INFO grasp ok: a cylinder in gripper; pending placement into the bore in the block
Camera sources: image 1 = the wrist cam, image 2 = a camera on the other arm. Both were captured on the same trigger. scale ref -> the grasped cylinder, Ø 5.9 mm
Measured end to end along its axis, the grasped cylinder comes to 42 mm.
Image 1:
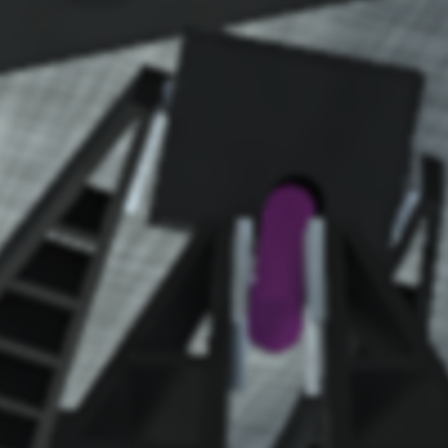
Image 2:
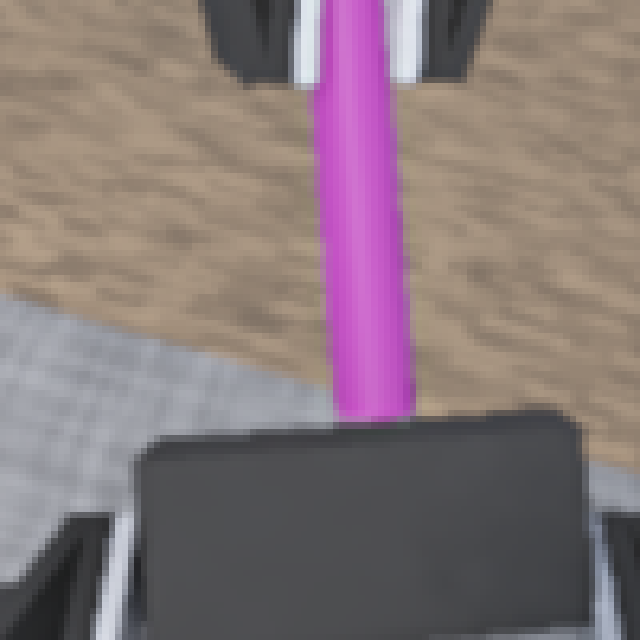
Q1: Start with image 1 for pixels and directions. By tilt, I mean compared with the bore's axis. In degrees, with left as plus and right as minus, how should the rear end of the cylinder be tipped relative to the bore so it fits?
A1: -2°
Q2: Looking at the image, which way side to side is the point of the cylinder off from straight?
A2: Right
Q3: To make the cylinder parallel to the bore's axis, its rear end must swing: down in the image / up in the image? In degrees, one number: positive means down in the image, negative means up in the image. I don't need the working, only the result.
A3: -7
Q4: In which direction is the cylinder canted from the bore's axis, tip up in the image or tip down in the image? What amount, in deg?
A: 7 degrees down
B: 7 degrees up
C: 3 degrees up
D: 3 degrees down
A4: B
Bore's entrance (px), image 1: [297, 201]
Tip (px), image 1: [289, 209]
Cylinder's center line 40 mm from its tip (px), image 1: [274, 319]
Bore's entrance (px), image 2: [384, 420]
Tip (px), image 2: [376, 414]
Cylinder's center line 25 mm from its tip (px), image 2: [349, 71]
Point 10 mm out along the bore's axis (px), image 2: [373, 285]
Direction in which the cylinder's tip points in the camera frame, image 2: [0.08, 1.00, -0.02]
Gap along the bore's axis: 0 mm
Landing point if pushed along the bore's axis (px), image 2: [376, 421]
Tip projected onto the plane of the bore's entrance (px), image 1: [289, 208]
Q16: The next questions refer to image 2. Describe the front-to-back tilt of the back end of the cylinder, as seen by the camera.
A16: Leaning toward the camera
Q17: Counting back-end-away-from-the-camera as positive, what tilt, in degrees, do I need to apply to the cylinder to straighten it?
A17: 7 degrees
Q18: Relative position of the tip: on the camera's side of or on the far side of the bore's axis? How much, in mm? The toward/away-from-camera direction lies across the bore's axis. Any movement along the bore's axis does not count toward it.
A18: Camera's side, 1 mm
